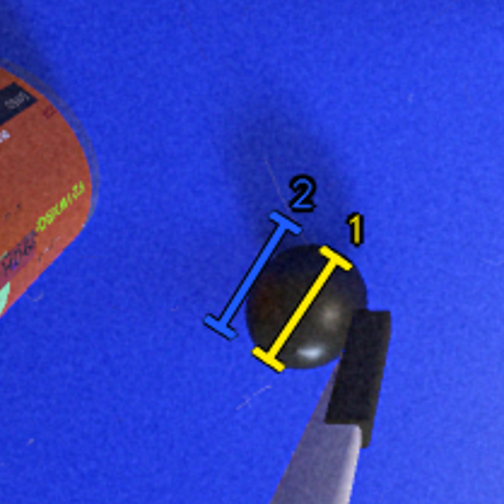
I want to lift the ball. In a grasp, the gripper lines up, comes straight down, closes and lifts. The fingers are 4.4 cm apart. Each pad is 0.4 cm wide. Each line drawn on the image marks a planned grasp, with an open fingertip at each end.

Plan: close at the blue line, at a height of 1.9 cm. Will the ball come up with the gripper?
No.
